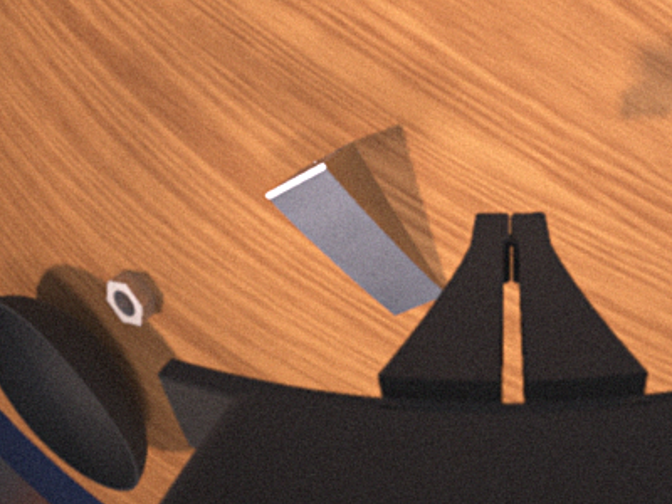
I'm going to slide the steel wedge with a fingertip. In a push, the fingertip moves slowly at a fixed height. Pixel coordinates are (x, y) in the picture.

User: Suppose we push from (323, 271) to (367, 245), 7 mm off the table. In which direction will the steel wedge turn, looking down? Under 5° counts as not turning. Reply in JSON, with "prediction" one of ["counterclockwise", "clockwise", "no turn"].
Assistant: {"prediction": "counterclockwise"}

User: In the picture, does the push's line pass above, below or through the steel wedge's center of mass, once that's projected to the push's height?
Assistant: Below it

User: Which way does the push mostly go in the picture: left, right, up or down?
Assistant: right
